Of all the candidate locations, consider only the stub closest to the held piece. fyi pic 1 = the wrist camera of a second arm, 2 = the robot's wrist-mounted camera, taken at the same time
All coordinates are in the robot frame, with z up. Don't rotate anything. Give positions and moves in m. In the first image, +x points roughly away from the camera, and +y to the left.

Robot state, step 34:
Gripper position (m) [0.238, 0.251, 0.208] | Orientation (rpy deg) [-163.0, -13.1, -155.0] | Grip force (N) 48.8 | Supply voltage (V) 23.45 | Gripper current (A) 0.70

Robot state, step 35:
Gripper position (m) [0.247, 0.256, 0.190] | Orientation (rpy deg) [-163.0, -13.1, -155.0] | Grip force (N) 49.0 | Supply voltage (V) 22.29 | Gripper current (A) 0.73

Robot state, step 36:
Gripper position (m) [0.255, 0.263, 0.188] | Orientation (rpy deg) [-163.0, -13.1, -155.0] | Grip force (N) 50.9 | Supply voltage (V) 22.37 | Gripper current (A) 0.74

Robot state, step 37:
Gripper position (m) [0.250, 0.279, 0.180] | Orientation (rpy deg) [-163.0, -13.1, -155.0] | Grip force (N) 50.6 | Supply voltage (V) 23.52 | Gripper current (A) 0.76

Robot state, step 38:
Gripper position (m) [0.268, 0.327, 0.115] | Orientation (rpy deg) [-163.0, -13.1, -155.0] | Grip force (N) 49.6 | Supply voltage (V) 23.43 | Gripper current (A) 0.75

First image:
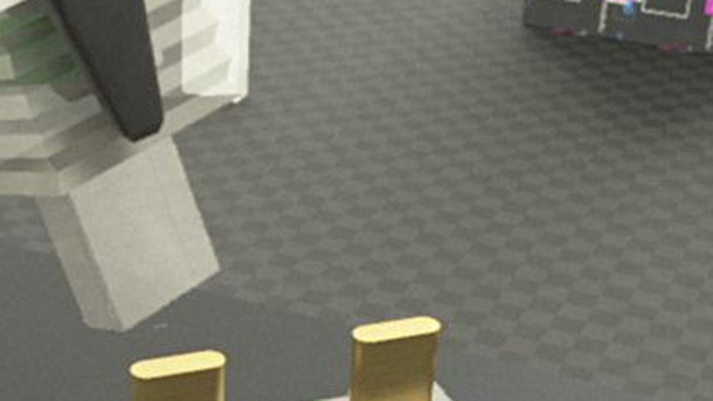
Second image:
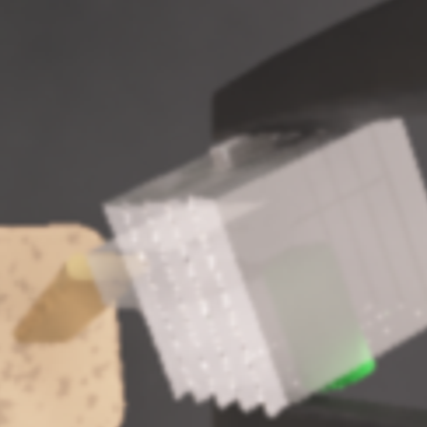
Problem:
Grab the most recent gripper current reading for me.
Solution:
0.75 A
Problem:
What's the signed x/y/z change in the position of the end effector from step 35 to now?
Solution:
[0.021, 0.071, -0.075]
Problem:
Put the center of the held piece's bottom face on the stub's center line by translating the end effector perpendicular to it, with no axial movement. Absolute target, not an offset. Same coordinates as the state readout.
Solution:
[0.268, 0.324, 0.115]
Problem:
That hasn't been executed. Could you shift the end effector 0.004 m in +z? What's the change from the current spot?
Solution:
[0.000, 0.000, 0.004]
